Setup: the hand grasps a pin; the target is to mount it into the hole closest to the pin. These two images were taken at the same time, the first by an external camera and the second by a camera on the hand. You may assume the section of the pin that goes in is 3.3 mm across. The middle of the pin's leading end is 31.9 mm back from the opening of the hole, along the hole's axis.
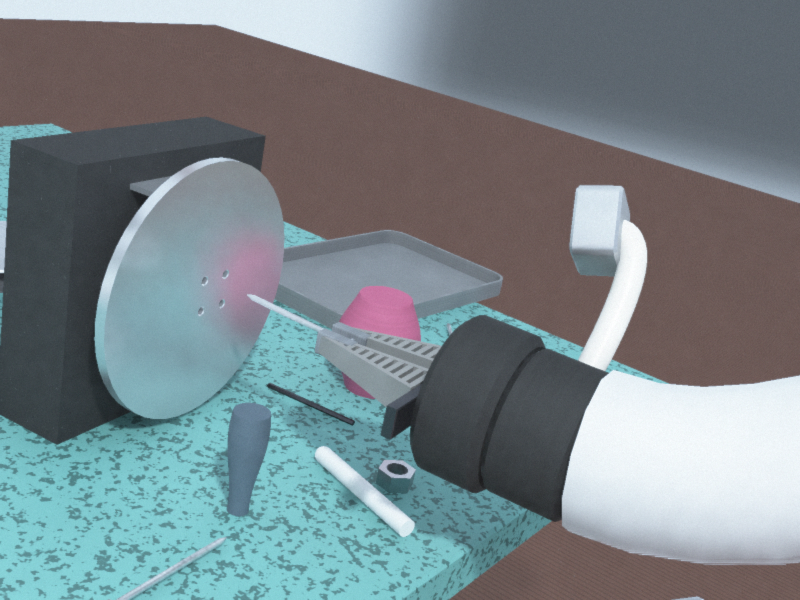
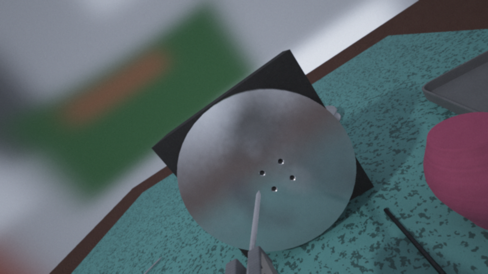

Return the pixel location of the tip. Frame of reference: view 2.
x=258, y=190
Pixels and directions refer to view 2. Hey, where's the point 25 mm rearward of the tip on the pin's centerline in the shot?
x=256, y=213
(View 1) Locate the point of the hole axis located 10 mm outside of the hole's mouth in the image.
x=218, y=286
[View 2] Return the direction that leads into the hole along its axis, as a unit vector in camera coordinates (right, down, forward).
[0.00, -0.29, 0.96]
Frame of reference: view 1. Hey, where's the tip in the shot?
x=247, y=294
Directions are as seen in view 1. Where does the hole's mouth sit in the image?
x=204, y=281
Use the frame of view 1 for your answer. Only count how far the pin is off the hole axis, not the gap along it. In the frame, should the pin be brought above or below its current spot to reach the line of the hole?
Below
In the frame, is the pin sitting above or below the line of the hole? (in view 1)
Above
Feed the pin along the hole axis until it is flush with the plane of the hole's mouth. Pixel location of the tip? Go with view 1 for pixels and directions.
x=202, y=276
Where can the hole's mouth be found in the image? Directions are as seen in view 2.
x=262, y=173
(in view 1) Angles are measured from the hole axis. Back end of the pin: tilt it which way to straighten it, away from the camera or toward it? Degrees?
Away from the camera, 6°
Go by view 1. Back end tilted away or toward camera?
toward
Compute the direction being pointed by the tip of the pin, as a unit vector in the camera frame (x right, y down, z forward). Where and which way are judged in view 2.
[0.10, -0.36, 0.93]
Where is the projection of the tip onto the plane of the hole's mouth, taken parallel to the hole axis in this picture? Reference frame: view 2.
x=257, y=171
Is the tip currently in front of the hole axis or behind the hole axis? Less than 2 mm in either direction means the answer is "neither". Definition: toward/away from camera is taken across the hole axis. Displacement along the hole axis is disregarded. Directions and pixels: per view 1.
In front
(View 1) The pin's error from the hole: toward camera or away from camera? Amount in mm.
Toward camera, 3.7 mm.
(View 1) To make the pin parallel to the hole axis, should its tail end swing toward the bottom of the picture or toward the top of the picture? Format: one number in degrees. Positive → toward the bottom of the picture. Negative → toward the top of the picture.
-3
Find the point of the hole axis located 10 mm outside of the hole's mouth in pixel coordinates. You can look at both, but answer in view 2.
x=262, y=178
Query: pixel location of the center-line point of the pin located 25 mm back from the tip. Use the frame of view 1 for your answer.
x=279, y=310
